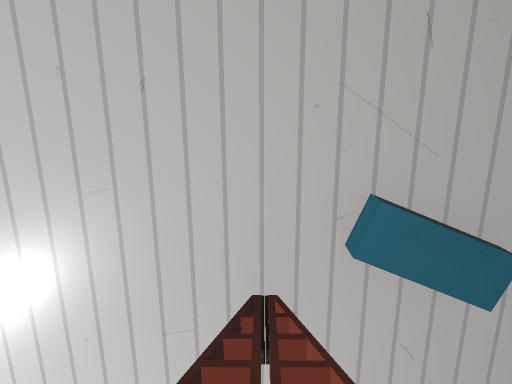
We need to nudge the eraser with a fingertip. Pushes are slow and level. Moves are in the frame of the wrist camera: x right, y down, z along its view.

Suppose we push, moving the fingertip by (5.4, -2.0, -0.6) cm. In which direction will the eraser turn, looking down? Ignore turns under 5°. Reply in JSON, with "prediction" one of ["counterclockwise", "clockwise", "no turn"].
{"prediction": "clockwise"}

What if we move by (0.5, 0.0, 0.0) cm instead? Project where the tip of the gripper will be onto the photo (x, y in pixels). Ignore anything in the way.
(277, 300)
